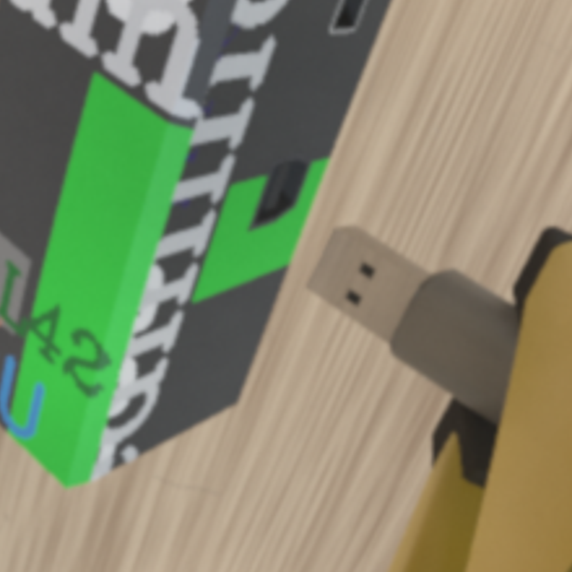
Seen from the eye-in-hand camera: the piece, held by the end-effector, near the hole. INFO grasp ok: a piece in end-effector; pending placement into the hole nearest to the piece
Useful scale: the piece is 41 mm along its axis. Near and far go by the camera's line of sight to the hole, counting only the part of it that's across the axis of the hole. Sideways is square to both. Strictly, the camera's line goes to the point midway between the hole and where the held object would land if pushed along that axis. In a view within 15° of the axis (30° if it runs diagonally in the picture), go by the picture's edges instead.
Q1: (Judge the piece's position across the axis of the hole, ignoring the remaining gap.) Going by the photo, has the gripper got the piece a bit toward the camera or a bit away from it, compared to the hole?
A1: A bit toward the camera, 3 mm.

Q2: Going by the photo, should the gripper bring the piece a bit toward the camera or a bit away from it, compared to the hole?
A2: A bit away from the camera, 3 mm.

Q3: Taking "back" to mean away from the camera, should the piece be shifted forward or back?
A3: back

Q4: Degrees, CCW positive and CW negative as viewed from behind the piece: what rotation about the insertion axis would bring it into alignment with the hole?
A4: 9°

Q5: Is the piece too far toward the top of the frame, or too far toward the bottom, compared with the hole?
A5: Too far toward the bottom
